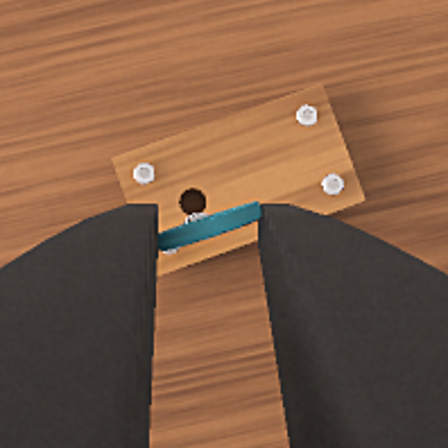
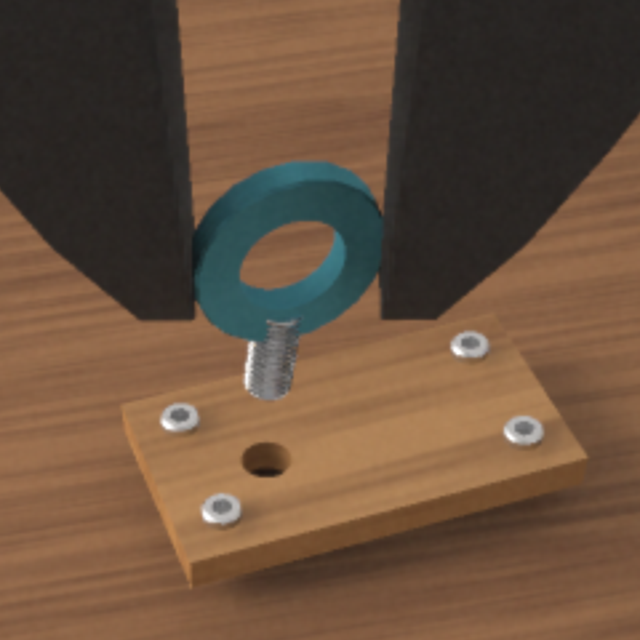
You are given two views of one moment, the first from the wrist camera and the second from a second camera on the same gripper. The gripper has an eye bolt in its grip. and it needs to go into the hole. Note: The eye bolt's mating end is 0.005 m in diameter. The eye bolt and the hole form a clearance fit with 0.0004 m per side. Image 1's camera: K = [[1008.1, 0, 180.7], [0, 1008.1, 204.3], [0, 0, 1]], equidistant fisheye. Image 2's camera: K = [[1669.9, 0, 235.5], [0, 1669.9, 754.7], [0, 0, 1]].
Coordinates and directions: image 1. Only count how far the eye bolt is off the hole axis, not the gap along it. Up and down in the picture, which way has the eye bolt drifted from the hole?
Down
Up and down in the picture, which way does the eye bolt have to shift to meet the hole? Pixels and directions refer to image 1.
Up
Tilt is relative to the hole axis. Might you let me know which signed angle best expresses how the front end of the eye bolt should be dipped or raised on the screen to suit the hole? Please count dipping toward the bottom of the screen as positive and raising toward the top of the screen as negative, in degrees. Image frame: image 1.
+2°
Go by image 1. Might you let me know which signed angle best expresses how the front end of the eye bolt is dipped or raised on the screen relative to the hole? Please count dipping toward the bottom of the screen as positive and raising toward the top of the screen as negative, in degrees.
-2°
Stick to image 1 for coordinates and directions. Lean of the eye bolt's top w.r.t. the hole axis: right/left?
Right
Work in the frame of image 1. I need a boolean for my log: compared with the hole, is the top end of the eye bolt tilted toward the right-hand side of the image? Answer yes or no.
yes
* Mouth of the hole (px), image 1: (193, 201)
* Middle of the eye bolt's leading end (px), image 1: (195, 226)
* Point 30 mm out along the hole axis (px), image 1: (195, 190)
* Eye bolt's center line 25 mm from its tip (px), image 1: (216, 226)
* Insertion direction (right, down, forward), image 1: [0.00, 0.07, 1.00]
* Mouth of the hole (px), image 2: (266, 459)
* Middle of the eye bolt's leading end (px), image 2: (267, 385)
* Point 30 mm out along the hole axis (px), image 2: (263, 239)
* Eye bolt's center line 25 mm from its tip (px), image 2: (298, 184)
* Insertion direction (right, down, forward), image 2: [0.02, 0.58, 0.81]
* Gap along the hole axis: 16 mm
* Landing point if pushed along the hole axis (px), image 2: (268, 497)
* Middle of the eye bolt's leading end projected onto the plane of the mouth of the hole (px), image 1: (194, 230)
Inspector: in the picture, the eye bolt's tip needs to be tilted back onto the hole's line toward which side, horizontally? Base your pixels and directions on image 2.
Right
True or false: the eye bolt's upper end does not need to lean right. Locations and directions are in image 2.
true
